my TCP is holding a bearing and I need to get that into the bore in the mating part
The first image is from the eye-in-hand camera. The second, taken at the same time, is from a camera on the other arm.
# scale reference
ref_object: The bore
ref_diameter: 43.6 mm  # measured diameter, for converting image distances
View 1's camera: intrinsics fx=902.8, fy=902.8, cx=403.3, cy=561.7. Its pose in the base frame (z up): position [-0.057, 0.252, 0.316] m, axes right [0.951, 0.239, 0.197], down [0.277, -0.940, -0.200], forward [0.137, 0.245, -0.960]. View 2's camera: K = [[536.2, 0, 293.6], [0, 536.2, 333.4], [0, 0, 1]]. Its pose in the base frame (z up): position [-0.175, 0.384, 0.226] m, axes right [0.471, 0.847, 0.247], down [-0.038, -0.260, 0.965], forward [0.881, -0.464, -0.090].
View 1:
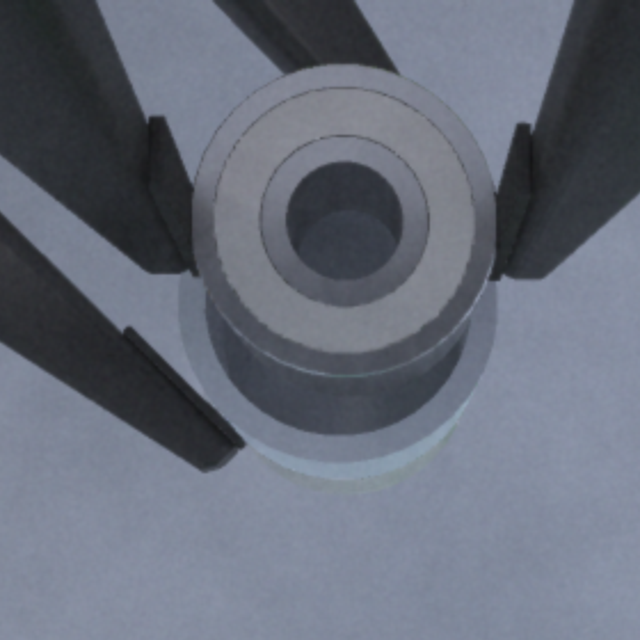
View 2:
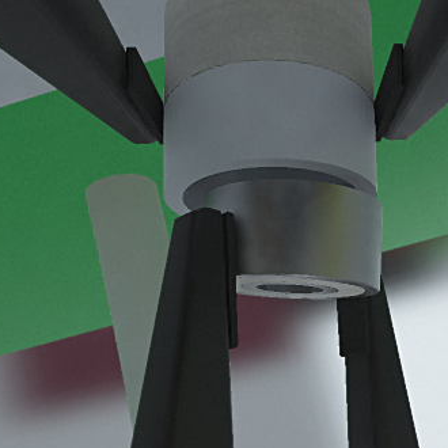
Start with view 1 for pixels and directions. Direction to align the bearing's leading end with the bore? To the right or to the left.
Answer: Left
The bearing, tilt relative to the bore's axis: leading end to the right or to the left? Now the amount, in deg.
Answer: 1° right
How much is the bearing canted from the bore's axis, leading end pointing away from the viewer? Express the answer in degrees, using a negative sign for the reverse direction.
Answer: 5
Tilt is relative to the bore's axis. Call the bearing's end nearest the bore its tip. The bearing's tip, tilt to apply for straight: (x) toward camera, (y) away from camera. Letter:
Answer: x
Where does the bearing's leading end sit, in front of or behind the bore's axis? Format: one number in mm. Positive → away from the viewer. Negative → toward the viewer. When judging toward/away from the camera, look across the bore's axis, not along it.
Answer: 5.8
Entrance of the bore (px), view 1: (338, 303)
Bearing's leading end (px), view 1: (349, 261)
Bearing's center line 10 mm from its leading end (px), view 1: (347, 242)
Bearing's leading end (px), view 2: (293, 208)
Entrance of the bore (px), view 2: (271, 202)
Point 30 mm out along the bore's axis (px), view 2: (273, 321)
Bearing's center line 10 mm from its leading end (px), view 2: (291, 249)
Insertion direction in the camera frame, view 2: [-0.02, -1.00, 0.10]
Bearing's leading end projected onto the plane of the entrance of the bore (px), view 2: (293, 197)
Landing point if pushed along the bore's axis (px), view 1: (349, 267)
